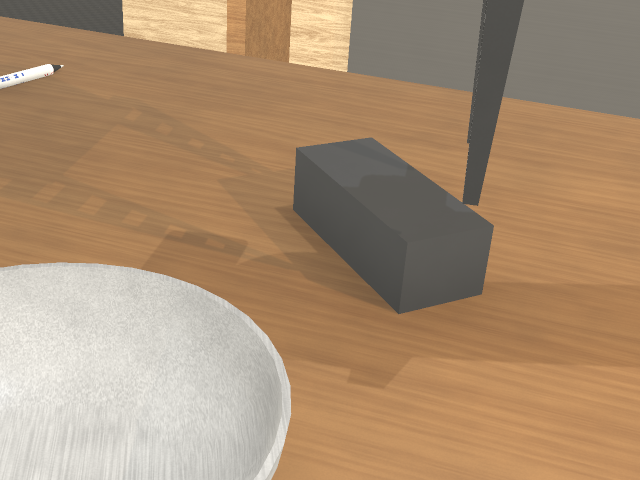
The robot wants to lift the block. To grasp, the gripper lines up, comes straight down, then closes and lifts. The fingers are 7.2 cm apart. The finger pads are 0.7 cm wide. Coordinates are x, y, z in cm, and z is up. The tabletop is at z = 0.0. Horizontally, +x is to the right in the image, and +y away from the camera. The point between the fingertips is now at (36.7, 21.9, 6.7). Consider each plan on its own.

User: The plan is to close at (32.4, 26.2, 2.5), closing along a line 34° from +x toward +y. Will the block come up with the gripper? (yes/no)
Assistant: yes

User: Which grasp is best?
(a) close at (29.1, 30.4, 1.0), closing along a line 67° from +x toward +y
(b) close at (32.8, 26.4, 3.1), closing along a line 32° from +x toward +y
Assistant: (b)

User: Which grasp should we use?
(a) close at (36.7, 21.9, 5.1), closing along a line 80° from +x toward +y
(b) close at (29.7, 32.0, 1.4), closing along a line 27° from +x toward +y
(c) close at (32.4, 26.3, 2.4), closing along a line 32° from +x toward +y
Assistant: (c)
